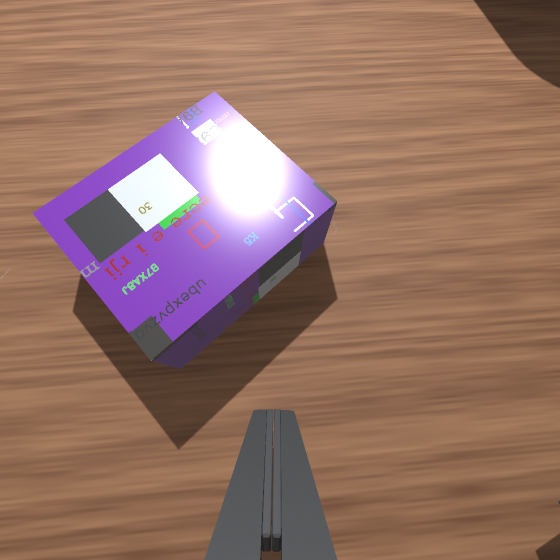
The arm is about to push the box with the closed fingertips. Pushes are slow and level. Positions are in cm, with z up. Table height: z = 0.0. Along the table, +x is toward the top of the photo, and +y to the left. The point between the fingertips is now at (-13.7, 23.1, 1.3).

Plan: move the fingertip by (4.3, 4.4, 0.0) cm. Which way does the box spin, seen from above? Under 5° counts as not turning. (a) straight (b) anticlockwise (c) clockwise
c
